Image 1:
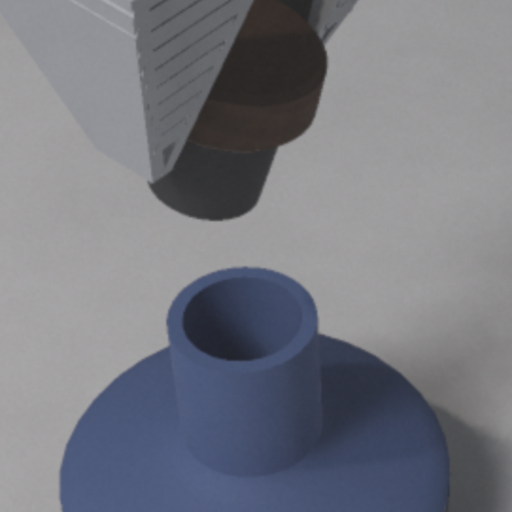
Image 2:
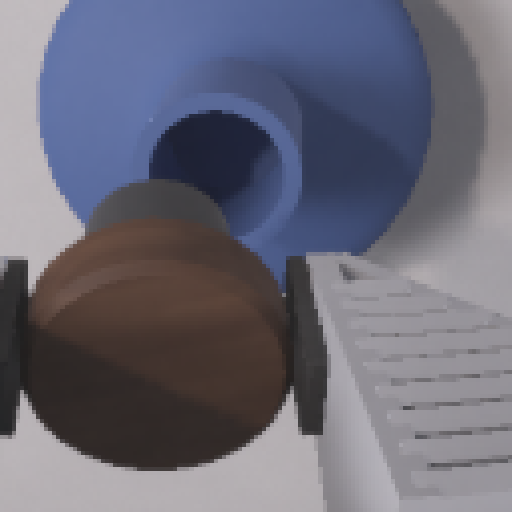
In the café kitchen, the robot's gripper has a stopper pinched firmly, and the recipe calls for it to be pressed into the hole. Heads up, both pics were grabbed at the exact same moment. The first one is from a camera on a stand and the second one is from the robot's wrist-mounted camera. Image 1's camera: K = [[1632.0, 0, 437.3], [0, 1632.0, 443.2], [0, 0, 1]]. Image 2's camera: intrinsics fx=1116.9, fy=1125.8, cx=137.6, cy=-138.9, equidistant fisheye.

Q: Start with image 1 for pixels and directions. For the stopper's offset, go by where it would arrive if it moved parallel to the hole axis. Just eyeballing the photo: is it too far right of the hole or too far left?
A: It's too far left.

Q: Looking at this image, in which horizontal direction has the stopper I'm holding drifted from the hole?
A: To the left.

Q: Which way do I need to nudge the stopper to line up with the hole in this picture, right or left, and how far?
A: Right, 4 mm

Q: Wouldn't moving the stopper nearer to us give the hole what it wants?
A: No

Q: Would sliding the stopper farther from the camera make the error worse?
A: No

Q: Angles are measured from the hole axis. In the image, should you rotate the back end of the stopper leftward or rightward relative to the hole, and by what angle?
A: Leftward, 14°
